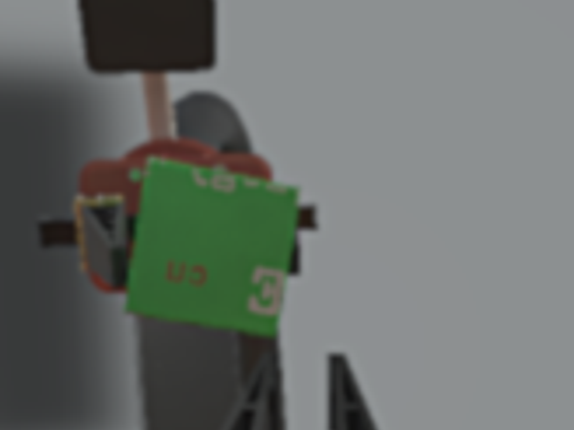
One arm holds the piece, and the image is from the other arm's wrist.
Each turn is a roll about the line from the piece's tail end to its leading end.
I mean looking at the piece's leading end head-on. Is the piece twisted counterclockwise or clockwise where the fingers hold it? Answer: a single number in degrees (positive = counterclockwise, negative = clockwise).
-14
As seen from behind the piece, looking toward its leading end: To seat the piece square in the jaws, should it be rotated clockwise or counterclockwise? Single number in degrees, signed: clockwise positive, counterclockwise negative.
14
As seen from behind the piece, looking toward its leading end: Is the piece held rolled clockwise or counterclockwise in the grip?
Counterclockwise
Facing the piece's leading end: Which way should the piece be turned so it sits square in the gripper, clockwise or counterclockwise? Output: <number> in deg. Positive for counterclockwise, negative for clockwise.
14
